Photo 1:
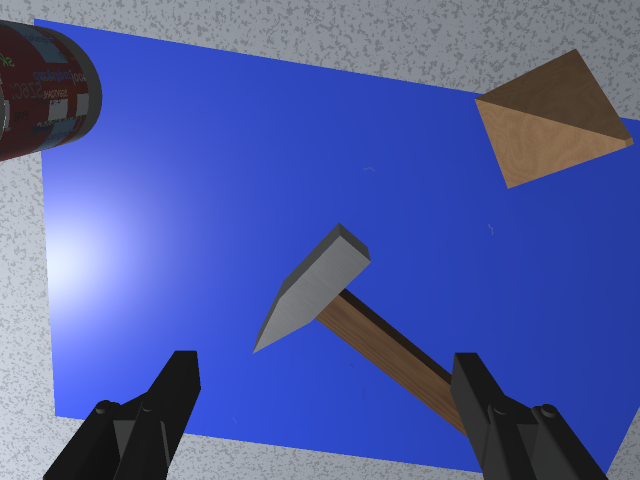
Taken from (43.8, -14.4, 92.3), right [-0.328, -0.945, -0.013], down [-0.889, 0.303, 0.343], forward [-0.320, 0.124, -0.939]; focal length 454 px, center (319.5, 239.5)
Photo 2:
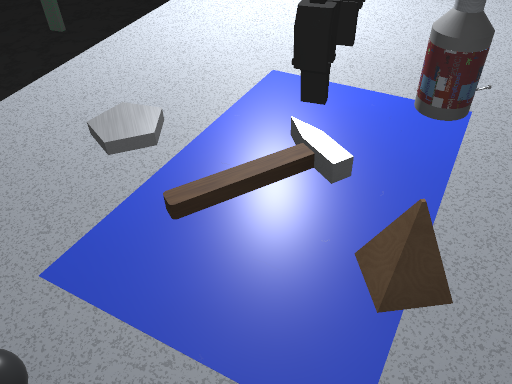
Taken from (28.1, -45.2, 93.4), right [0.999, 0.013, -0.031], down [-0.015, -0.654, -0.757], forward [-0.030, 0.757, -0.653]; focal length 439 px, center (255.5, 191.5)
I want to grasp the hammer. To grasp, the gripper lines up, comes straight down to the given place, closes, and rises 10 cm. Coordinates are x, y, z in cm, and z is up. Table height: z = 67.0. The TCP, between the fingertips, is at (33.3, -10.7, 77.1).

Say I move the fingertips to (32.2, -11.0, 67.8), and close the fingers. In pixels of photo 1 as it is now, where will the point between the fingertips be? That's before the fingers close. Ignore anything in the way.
(336, 289)

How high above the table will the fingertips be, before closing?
0.8 cm

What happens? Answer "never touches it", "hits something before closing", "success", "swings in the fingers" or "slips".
success

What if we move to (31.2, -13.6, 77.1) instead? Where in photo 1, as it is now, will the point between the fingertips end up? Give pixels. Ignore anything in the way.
(409, 394)

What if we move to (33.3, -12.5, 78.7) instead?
(372, 386)

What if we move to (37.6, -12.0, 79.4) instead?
(317, 297)

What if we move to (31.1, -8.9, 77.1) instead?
(301, 424)

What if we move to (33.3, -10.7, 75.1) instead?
(325, 343)

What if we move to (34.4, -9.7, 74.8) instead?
(294, 324)

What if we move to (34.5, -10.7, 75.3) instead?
(316, 324)
